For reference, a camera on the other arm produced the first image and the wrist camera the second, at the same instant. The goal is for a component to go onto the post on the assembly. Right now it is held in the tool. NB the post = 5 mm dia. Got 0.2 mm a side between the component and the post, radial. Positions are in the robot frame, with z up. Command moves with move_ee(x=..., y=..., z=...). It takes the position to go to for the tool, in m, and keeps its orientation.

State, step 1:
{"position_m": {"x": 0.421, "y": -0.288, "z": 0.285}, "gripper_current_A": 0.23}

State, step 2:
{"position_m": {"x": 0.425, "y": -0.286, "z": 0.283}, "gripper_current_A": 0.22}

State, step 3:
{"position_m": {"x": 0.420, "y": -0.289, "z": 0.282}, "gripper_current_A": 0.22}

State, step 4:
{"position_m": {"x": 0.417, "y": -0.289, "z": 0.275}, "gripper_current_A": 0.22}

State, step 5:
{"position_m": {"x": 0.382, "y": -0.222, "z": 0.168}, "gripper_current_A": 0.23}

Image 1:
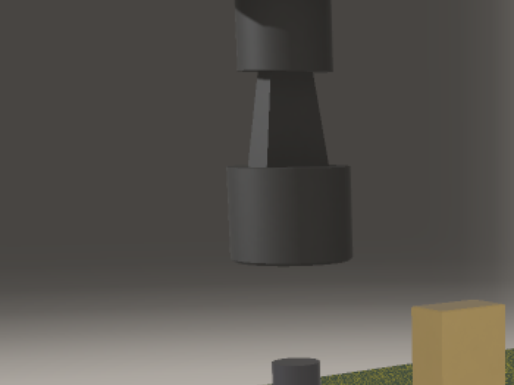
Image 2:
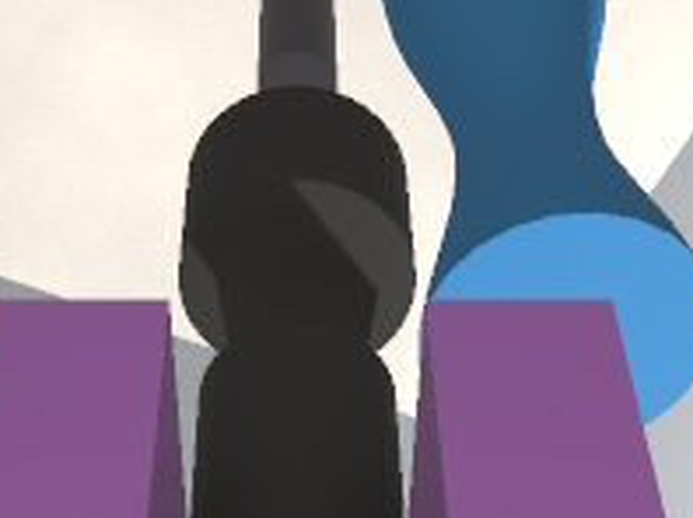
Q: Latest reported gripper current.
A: 0.23 A

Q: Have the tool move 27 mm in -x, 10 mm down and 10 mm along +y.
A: move_ee(x=0.355, y=-0.212, z=0.158)

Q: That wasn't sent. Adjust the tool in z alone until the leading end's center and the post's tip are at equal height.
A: move_ee(x=0.382, y=-0.222, z=0.157)
